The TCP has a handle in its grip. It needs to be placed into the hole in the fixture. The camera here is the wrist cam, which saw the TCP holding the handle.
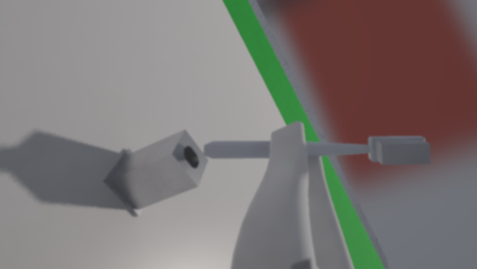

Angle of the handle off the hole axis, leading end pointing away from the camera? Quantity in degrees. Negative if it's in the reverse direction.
-14.9
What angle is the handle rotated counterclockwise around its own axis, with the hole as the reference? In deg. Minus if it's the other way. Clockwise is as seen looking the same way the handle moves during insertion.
-27.0
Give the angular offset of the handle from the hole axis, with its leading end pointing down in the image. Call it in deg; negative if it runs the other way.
-21.5
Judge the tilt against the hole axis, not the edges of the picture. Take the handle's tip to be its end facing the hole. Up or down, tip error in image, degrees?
Up 21.5°
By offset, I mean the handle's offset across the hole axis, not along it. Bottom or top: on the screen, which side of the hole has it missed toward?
top
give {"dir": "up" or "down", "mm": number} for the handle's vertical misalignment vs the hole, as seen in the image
{"dir": "up", "mm": 0.8}
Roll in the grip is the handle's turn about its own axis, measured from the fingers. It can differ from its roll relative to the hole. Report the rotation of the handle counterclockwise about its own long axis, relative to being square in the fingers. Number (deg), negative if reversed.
-26.7
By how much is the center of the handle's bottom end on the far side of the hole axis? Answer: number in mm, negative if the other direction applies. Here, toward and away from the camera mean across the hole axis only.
3.0
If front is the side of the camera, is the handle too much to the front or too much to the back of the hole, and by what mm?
Too much to the back, 3.0 mm.
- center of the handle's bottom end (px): (204, 149)
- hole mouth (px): (191, 157)
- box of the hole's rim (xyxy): [183, 145, 198, 168]
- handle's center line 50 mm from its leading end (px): (307, 149)
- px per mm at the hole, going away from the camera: 1.2
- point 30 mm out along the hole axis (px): (244, 135)
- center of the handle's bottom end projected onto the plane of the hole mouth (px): (194, 154)
